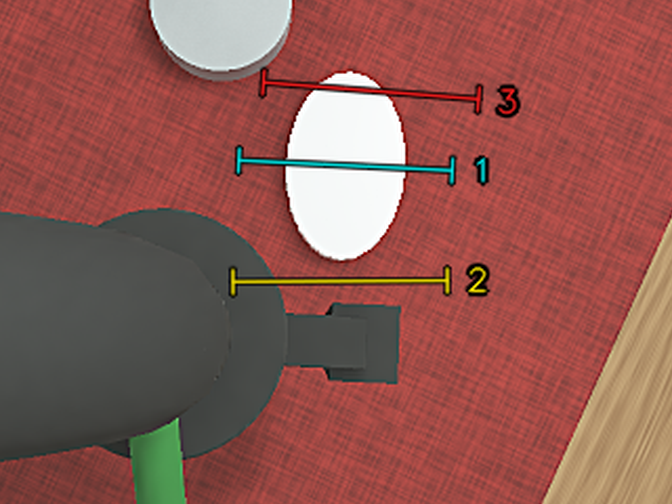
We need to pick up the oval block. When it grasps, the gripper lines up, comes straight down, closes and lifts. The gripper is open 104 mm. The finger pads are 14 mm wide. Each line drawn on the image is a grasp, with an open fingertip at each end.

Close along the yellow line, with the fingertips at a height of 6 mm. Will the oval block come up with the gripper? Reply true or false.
false
